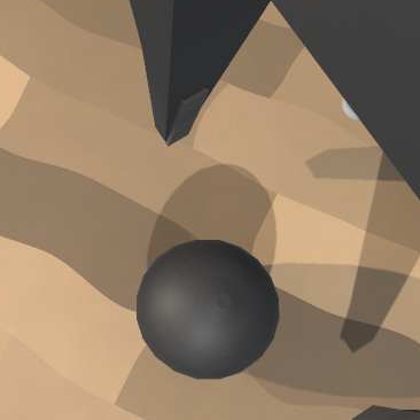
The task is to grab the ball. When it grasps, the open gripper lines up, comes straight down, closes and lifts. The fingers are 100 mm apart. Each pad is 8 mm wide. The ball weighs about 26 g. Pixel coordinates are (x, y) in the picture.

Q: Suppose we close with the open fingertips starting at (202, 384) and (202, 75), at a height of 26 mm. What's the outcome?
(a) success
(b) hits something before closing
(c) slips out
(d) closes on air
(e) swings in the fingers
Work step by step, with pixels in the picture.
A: Way in: clear.
The fingers overlap it by 18 mm from their tips.
Width at the pads: 41 mm
Once gripped, the pads press on it about 10° from head-on.
Weight: about 26 g
Center of mass: (205, 308), 2 mm horizontally from the middle of where it's gripped
The pads can hold that.
Answer: a
